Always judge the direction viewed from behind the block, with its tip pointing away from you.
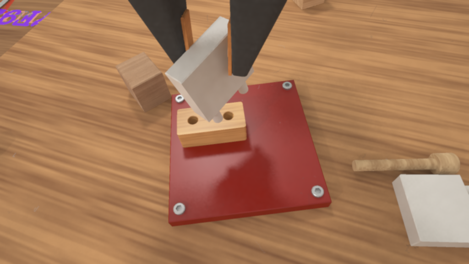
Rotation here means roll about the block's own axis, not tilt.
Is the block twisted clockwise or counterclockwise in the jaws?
clockwise
